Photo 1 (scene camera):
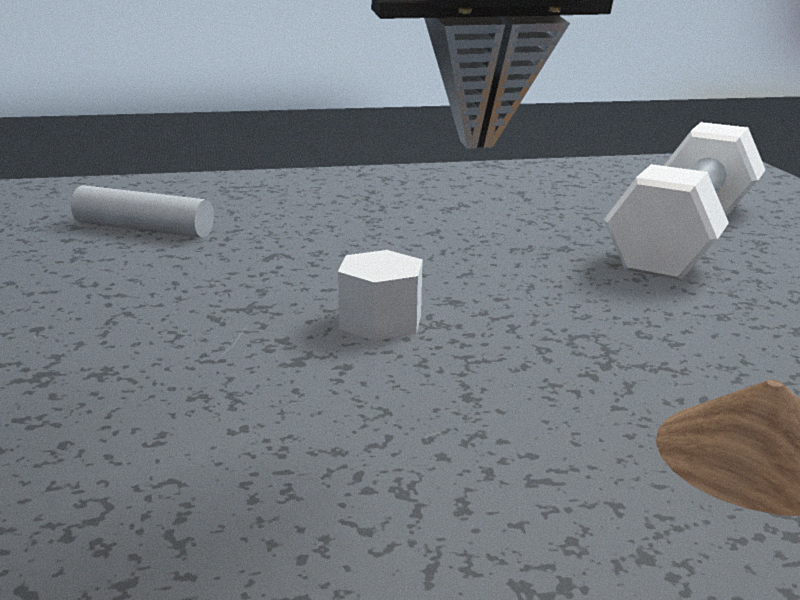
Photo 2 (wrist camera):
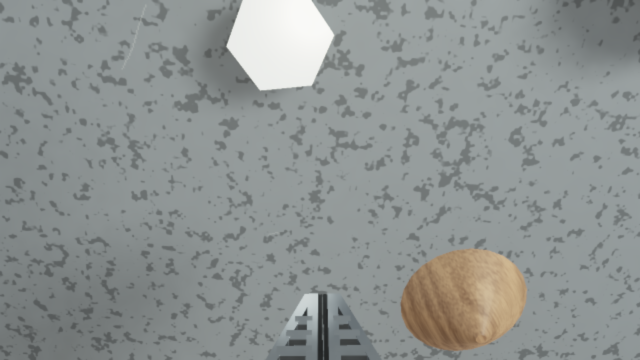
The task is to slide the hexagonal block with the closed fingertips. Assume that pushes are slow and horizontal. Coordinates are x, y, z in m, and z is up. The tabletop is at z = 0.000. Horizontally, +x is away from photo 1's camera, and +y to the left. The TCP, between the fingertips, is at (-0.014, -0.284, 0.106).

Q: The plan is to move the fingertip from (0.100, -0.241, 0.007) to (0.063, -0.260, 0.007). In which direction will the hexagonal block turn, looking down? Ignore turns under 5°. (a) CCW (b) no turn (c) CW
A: c
